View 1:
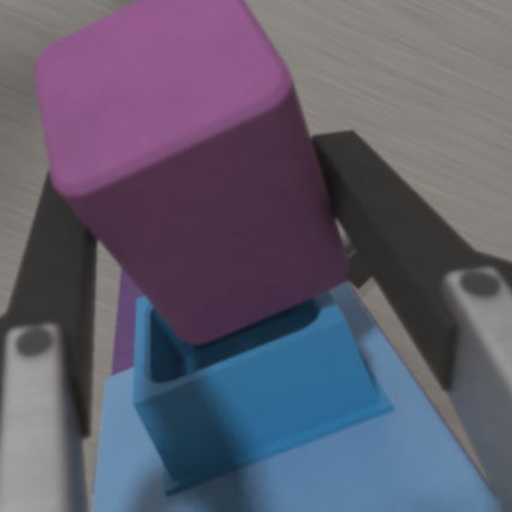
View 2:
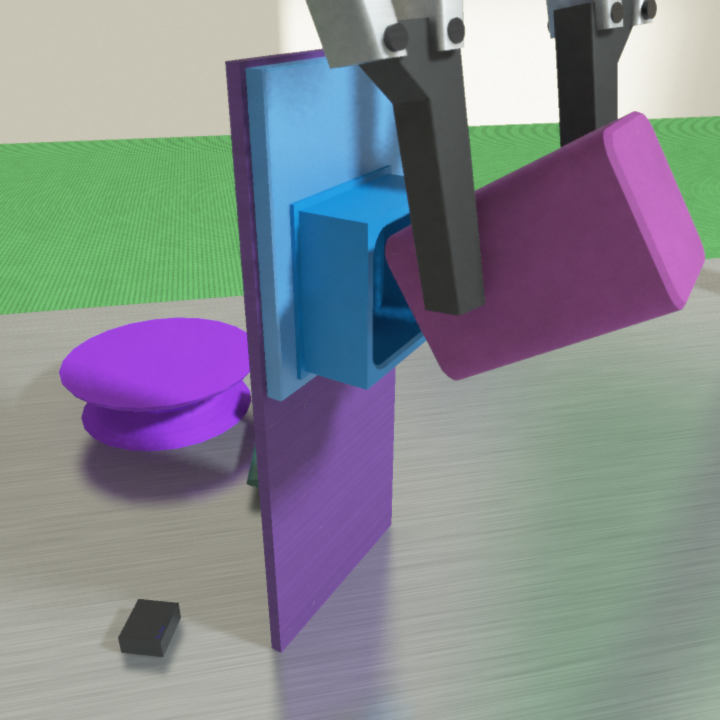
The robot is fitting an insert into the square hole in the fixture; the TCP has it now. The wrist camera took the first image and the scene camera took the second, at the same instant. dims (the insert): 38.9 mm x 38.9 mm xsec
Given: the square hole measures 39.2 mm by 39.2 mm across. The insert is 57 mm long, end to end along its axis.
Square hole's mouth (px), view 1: [224, 308]
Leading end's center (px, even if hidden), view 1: [239, 244]
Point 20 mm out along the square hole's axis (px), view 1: [191, 235]
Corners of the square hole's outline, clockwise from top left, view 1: [148, 300], [284, 244], [324, 317], [148, 387]
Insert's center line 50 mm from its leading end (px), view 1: [158, 93]
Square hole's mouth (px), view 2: [410, 282]
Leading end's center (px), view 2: [445, 292]
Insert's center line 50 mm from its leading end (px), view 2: [633, 214]
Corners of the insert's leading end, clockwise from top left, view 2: [379, 248], [442, 211], [500, 328], [448, 383]
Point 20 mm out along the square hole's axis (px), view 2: [476, 297]
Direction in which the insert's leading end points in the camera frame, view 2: [-0.74, 0.28, 0.61]
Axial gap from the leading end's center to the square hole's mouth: 15.1 mm
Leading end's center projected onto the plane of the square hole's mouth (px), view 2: [394, 280]
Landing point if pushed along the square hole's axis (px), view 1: [263, 300]
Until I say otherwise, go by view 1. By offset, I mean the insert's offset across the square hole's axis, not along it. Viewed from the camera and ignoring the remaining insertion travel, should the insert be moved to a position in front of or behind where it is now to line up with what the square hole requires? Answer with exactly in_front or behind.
behind
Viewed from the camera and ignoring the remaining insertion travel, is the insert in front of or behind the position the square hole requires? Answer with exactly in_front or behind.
in_front
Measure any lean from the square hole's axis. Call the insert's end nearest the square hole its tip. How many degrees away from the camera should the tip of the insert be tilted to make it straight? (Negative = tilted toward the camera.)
-32°
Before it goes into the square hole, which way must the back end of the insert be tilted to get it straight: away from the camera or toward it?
The back end must be tilted 32° away from the camera.
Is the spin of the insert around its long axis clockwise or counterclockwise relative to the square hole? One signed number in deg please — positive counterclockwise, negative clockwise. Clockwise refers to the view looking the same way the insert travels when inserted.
0
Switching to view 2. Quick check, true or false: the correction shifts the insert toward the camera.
False
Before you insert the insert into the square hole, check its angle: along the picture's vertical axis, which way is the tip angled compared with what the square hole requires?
Down
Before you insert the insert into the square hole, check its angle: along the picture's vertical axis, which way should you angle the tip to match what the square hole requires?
Up
